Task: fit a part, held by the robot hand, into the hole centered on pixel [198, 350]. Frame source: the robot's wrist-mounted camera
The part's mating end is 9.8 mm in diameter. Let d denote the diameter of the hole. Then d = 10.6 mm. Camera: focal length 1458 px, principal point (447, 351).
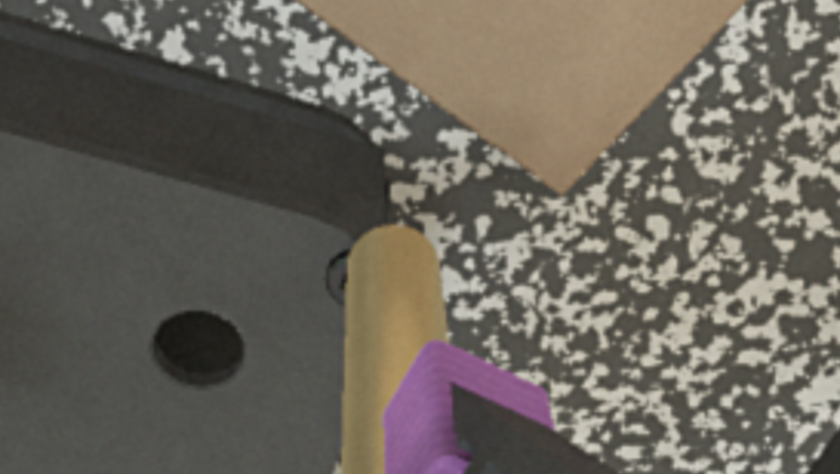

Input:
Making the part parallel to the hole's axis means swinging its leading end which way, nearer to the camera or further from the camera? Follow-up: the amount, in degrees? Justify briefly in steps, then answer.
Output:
If it were straight, the part would be seen about 31° from end-on
It's seen about 24° from end-on
Its rear end leans 31 - 24 = 7° nearer to the camera, so its leading end points further from the camera
Final answer: 7° nearer
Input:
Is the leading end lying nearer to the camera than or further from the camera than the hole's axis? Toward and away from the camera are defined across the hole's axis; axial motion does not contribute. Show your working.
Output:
Leading end at (393, 268), hole at (198, 350)
Gap along the axis ≈ 8.0 mm
Pushed straight in, it lands at (393, 230)
Its miss has a component of 140.8 px nearer to the camera
Scale that way ≈ 7.51 px/mm
Offset = 140.8 / 7.51 = 18.7 mm
Final answer: nearer
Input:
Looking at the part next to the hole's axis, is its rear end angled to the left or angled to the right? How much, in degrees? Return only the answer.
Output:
0°
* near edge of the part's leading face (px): (399, 225)
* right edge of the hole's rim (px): (244, 355)
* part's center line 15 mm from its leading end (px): (396, 331)
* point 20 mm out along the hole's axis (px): (177, 460)
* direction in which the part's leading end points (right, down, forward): [-0.05, -0.45, 0.89]
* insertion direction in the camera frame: [-0.03, -0.57, 0.82]
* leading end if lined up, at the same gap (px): (190, 392)
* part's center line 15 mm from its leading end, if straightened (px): (393, 349)
